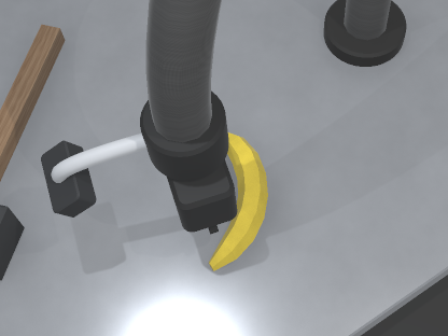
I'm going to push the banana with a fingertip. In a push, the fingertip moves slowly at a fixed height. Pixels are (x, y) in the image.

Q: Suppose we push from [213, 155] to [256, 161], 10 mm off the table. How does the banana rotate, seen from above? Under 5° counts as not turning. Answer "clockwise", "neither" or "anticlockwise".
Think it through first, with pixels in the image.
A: In the image, it goes mostly right.
The center of mass is at [244, 195].
The push's line passes above the center of mass.
Pushing right, above the center of mass, turns it clockwise.
Answer: clockwise
